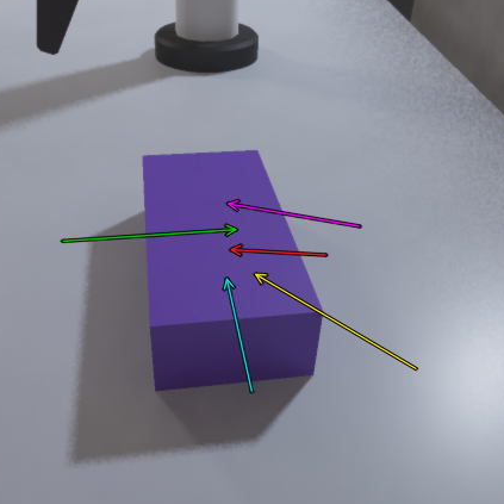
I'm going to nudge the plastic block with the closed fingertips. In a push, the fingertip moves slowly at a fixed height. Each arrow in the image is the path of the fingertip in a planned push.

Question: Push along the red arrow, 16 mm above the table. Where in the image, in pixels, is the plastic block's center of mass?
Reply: (215, 249)

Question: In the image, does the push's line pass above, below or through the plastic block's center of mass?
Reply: Through it

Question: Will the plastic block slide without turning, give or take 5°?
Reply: Yes.
